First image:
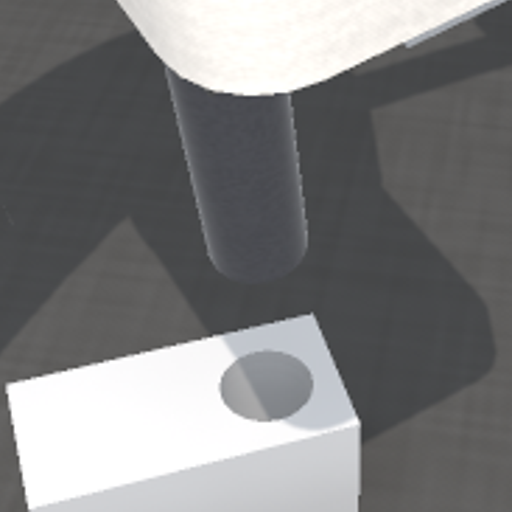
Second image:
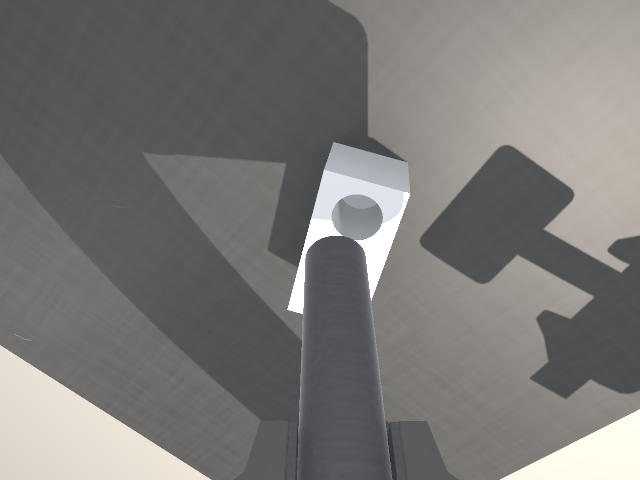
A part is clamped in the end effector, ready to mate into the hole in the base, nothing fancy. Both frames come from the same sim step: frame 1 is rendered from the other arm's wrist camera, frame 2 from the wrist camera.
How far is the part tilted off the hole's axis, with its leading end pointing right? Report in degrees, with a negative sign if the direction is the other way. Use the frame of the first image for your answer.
4
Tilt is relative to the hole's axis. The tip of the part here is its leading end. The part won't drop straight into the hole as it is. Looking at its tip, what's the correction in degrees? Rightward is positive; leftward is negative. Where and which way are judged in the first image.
-4°
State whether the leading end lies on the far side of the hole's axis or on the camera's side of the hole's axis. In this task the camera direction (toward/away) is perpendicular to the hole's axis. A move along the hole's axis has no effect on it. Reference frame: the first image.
far side
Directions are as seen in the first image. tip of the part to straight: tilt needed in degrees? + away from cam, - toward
-10°
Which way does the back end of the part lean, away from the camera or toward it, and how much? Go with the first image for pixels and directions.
Toward the camera, 10 degrees.
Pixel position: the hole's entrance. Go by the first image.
(266, 385)
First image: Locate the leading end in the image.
(259, 248)
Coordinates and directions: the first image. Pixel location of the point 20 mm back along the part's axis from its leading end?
(246, 180)
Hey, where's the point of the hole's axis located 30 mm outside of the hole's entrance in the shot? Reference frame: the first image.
(260, 279)
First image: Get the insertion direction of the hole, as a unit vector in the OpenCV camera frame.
[-0.02, 0.71, 0.70]
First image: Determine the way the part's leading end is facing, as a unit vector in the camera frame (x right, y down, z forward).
[0.03, 0.57, 0.82]
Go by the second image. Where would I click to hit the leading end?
(335, 255)
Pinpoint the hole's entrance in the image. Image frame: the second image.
(357, 217)
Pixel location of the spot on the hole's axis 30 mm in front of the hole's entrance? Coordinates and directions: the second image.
(351, 259)
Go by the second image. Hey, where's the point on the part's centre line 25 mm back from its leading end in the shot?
(337, 313)
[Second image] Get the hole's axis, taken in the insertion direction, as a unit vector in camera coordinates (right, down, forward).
[0.13, -0.48, 0.87]
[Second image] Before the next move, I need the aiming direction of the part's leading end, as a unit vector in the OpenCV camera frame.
[0.00, -0.60, 0.80]
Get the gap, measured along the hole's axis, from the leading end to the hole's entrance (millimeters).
33
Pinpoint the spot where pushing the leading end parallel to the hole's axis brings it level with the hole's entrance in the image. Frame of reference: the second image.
(344, 211)
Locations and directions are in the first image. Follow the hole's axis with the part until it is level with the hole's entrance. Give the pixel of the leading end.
(265, 365)
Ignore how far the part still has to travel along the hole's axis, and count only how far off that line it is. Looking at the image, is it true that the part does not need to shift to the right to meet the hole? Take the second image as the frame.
No
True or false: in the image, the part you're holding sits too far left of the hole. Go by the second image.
True
